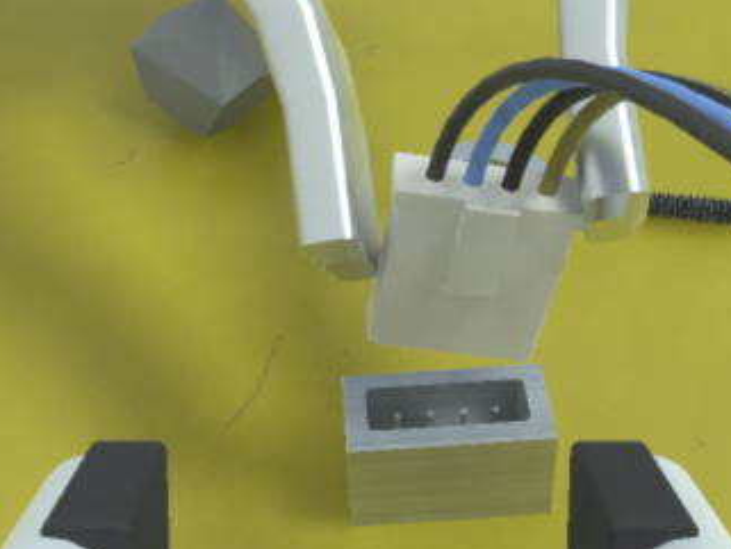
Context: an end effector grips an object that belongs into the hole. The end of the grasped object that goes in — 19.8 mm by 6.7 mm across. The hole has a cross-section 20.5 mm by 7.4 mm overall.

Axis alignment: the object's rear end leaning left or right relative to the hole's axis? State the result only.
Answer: Right

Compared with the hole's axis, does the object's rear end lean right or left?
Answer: Right

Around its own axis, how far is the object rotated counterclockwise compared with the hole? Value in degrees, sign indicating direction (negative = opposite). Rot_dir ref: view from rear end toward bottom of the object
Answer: -3

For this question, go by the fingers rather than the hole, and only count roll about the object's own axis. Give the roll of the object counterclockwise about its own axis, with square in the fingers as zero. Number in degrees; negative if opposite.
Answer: 1

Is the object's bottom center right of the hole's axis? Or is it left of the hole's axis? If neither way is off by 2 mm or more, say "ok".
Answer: ok
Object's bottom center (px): (447, 335)
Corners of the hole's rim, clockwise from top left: (364, 388), (522, 378), (531, 420), (368, 431)
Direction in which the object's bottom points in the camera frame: [-0.17, 0.76, 0.63]
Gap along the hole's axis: 12 mm
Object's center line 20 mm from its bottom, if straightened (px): (449, 204)
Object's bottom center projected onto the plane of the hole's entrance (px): (446, 404)
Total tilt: 11°
